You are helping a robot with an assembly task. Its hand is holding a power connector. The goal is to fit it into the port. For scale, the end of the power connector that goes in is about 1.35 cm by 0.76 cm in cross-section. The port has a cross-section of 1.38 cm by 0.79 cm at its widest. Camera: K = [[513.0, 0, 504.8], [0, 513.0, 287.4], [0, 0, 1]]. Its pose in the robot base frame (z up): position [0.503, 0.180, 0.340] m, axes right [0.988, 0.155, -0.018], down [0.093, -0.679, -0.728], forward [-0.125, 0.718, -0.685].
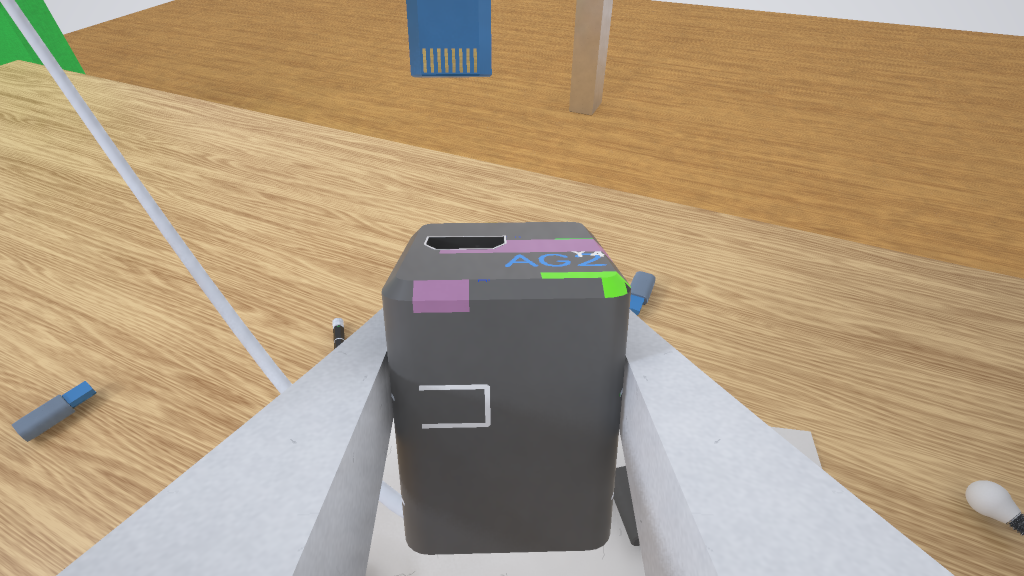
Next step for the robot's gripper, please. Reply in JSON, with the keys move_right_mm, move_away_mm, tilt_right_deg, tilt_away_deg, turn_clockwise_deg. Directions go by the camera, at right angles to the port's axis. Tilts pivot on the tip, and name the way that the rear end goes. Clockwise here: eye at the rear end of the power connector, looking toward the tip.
{"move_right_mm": 1.3, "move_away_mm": -5.8, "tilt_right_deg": 0, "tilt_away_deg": 0, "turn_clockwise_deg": 2}
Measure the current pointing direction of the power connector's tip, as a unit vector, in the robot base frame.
[0.05, -0.38, -0.92]
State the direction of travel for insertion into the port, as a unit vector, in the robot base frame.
[0.05, -0.38, -0.92]
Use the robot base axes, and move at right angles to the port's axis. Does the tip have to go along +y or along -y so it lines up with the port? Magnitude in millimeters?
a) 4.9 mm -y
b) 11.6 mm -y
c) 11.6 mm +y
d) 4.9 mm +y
a
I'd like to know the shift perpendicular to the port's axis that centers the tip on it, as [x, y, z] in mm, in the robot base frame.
[2.6, -4.9, 2.2]
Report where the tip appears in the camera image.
(451, 76)
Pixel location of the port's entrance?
(465, 242)
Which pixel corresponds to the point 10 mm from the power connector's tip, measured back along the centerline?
(449, 9)
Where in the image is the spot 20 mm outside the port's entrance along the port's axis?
(461, 124)
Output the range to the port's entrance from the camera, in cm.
9.1 cm
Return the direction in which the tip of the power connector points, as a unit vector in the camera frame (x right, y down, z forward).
[0.01, 0.94, 0.35]
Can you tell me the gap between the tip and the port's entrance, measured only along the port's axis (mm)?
27.4 mm
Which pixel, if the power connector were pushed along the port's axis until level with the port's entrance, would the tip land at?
(458, 234)
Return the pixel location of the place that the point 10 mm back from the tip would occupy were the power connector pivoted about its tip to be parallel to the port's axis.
(449, 9)
